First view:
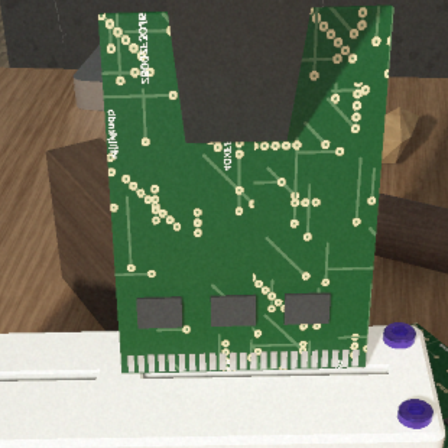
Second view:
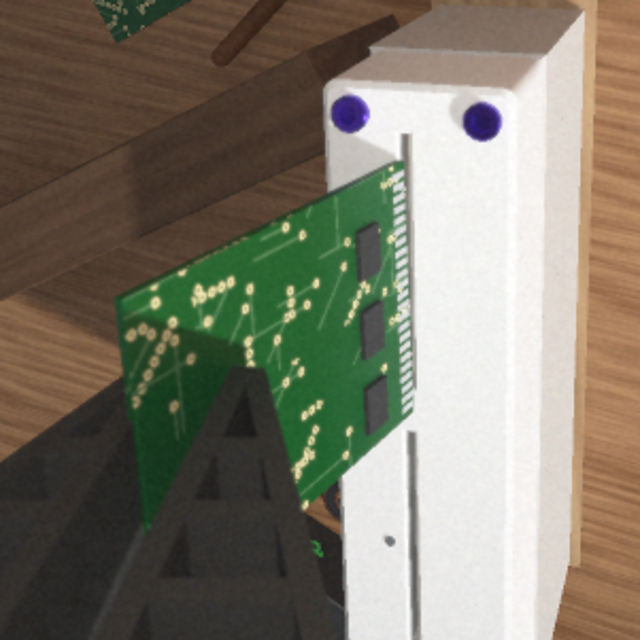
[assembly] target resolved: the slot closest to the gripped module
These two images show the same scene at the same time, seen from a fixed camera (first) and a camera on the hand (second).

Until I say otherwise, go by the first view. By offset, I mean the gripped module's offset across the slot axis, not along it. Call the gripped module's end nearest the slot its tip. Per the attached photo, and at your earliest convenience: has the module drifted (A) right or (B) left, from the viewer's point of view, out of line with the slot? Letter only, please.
B
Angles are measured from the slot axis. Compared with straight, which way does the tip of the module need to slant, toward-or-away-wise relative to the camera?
Away from the camera
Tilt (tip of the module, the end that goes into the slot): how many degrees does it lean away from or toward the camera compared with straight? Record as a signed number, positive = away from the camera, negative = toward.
-15°
